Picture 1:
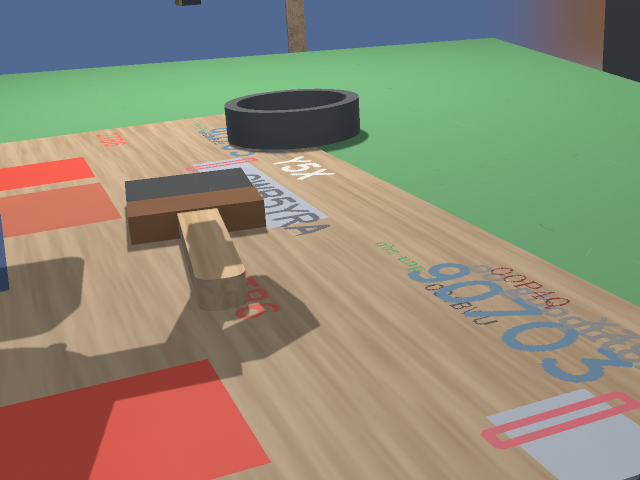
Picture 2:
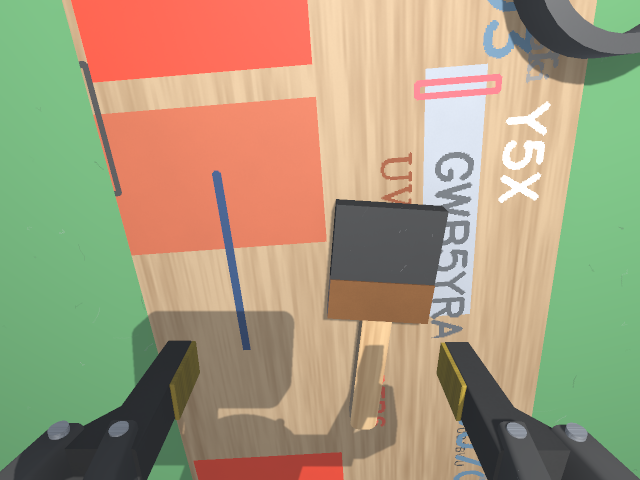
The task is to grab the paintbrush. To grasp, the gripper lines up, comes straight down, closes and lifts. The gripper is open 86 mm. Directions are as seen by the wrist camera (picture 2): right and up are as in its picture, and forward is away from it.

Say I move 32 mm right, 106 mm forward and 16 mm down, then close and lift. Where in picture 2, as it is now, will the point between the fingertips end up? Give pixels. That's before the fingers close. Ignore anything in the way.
[369, 330]

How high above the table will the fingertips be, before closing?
5 mm

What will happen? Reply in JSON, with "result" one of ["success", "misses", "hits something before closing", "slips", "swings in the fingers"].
{"result": "success"}

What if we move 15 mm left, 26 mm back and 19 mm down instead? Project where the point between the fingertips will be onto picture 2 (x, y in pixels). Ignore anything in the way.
[265, 450]

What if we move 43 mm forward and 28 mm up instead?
[318, 270]

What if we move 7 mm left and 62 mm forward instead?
[305, 321]

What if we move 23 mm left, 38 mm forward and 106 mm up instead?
[268, 101]
